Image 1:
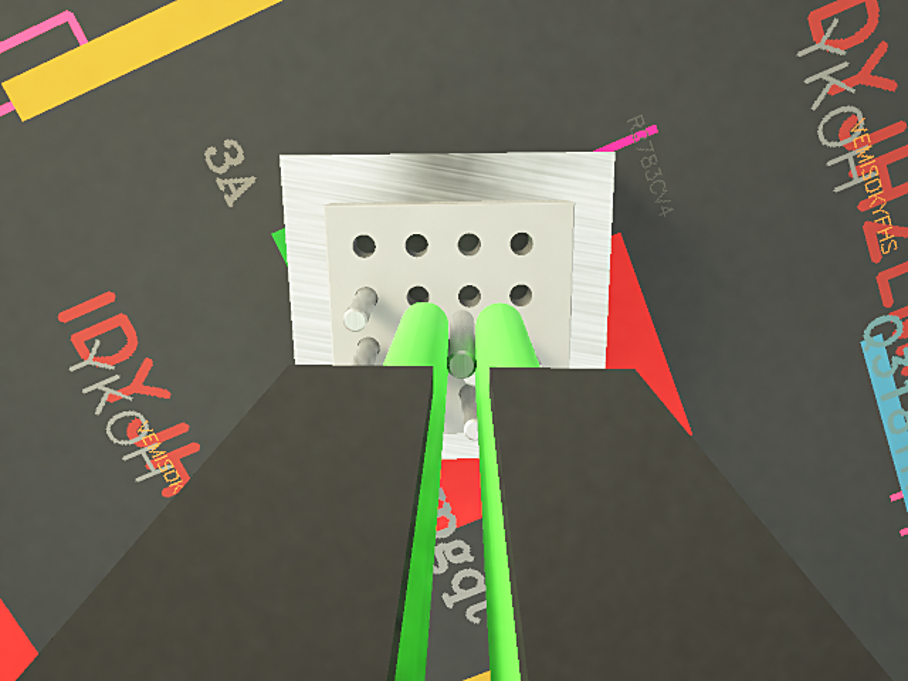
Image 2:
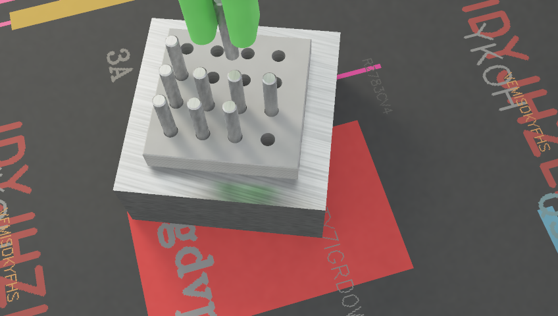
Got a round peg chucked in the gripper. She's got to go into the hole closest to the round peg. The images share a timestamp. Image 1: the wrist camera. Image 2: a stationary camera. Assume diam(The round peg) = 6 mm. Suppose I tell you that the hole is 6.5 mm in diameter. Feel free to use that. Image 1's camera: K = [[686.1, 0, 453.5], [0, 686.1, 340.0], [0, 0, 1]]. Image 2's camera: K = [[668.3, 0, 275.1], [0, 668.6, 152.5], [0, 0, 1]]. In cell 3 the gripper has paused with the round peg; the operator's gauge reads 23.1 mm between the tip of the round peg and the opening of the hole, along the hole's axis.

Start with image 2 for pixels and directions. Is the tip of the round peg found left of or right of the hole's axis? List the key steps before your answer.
Tip at (232, 55), hole at (243, 80)
Gap along the axis ≈ 23.1 mm
Pushed straight in, it lands at (236, 82)
Its miss has a component of 7.2 px left
Scale that way ≈ 2.17 px/mm
Offset = 7.2 / 2.17 = 3.3 mm
Answer: left
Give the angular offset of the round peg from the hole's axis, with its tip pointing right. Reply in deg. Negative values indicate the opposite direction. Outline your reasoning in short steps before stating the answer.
Tip at (232, 55)
30 mm back along its center line: (222, 12)
If it were straight, that would be at (225, 12)
The difference has a component of 2.9 px left
At about 2.58 px/mm, that's 2.9 / 2.58 = 1.1 mm
Its tail end leans asin(1.1 / 30) = 2° that way, so its tip points right
Answer: 2
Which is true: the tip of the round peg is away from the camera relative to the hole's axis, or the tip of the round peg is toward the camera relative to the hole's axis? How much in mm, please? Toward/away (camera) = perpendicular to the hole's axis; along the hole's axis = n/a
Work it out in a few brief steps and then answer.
Tip at (232, 55), hole at (243, 80)
Gap along the axis ≈ 23.1 mm
Pushed straight in, it lands at (236, 82)
Its miss has a component of 1.8 px toward the camera
Scale that way ≈ 1.87 px/mm
Offset = 1.8 / 1.87 = 1.0 mm
Answer: 1.0 mm toward
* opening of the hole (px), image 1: (469, 296)
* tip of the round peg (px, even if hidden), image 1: (462, 321)
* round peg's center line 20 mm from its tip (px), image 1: (461, 341)
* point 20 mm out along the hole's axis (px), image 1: (473, 311)
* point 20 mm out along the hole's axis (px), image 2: (240, 56)
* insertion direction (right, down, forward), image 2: [0.03, 0.42, 0.91]
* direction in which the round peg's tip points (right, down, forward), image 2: [0.07, 0.42, 0.90]
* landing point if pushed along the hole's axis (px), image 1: (459, 302)
